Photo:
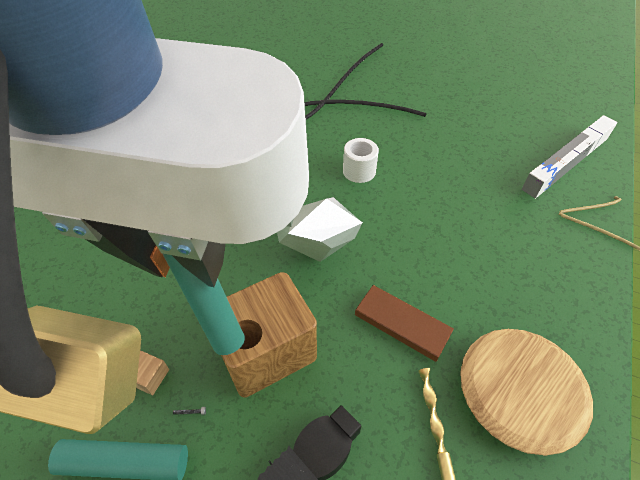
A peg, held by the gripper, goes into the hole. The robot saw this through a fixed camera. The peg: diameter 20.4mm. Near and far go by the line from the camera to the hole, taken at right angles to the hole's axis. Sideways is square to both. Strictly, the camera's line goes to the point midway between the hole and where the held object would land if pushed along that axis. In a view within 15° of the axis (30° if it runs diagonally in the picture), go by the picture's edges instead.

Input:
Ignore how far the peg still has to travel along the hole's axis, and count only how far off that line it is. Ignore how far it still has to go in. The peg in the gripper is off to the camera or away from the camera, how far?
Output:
To the camera, 3.1 mm.

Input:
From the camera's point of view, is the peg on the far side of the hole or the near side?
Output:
The near side

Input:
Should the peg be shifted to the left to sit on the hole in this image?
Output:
No

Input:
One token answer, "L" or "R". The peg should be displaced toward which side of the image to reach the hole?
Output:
R

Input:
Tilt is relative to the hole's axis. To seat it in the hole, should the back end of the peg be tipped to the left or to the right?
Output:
right

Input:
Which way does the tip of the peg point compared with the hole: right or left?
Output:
Right

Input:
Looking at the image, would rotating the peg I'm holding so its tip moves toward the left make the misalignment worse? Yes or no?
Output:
No

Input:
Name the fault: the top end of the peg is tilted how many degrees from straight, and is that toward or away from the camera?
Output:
20 degrees away from the camera

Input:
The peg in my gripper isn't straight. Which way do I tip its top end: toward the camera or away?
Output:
Toward the camera.

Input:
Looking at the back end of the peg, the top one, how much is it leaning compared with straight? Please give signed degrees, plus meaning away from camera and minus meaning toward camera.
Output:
+20°
